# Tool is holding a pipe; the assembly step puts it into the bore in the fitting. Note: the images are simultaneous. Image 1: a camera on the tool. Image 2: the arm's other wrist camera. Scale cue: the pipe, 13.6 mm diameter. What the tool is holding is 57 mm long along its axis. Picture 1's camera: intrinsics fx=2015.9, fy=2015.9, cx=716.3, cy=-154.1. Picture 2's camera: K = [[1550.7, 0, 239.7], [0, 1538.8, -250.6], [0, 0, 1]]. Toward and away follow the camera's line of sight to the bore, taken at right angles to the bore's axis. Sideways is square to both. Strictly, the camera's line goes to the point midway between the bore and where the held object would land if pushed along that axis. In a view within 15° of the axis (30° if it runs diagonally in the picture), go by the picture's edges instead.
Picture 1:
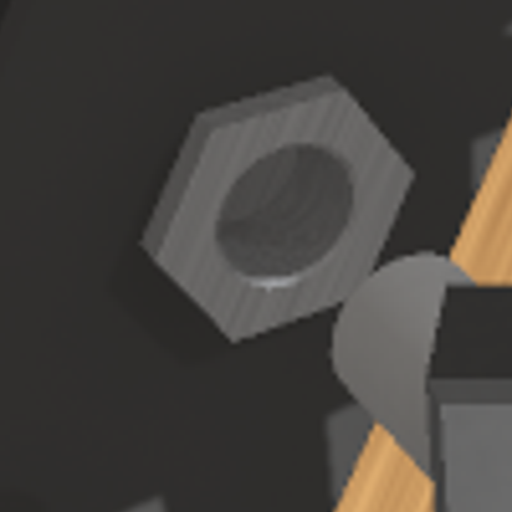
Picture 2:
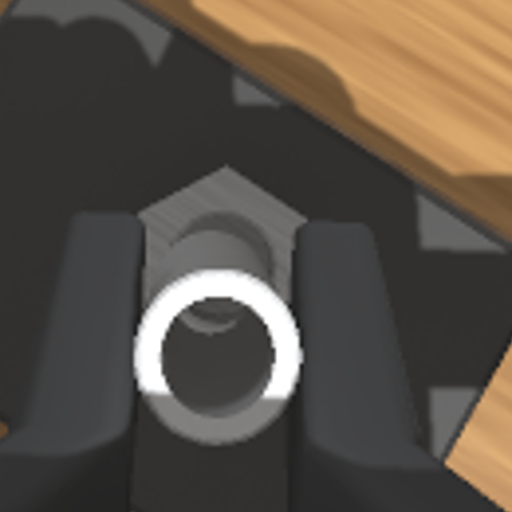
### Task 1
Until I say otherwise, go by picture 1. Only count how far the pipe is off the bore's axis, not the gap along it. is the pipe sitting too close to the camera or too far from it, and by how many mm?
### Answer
too close to the camera, 2 mm
